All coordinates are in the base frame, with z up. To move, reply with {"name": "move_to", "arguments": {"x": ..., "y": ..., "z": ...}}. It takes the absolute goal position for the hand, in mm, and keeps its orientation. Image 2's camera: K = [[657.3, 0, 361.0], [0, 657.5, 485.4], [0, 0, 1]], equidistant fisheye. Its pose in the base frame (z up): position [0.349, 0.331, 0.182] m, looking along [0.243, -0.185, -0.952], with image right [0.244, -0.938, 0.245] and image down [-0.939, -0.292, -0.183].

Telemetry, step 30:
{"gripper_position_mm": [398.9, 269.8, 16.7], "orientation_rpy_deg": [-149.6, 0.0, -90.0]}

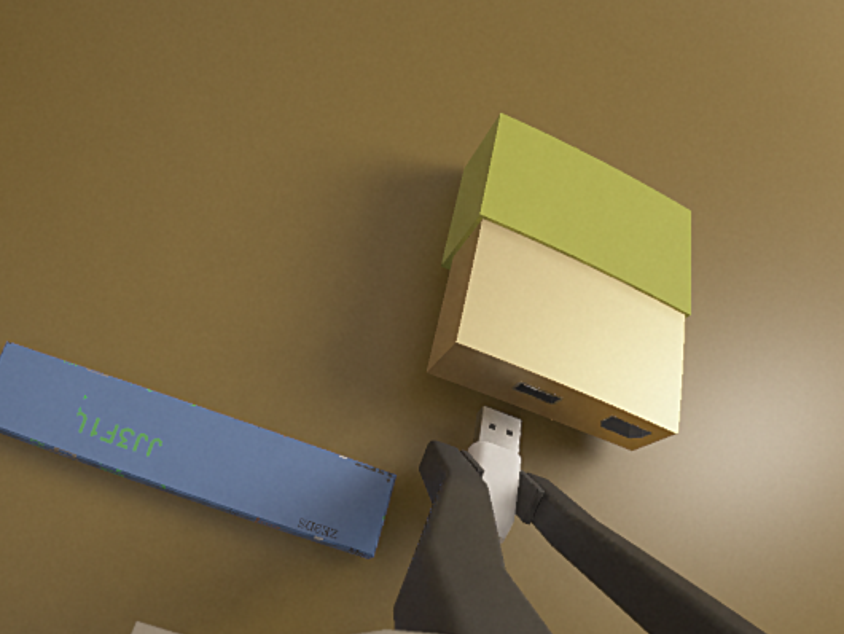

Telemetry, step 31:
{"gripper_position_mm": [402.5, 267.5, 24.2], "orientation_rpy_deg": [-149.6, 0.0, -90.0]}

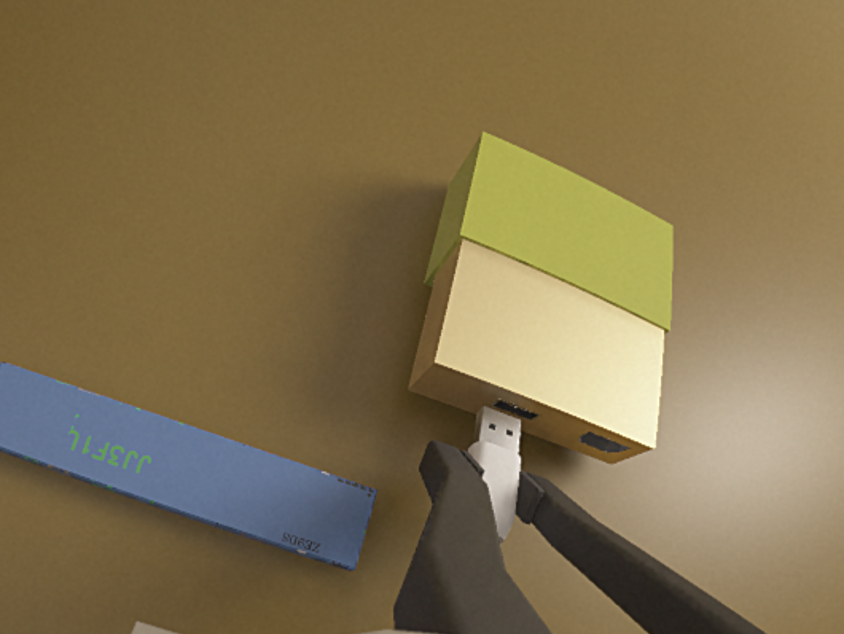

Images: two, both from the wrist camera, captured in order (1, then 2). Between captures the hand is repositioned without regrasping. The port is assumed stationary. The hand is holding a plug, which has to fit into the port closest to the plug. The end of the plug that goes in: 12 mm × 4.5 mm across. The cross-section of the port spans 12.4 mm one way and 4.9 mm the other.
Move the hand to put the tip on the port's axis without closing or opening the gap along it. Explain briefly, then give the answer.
Now at [402.5, 267.5, 24.2]
Move by [0.0, -4.6, 0.2]
x: 402.5 + 0.0 = 402.5
y: 267.5 - 4.6 = 262.9
z: 24.2 + 0.2 = 24.4
Answer: {"name": "move_to", "arguments": {"x": 402.5, "y": 262.9, "z": 24.4}}

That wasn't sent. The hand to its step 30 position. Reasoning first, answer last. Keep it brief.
Now at [402.5, 267.5, 24.2]
Move by [-3.6, 2.3, -7.5]
x: 402.5 - 3.6 = 398.9
y: 267.5 + 2.3 = 269.8
z: 24.2 - 7.5 = 16.7
Answer: {"name": "move_to", "arguments": {"x": 398.9, "y": 269.8, "z": 16.7}}
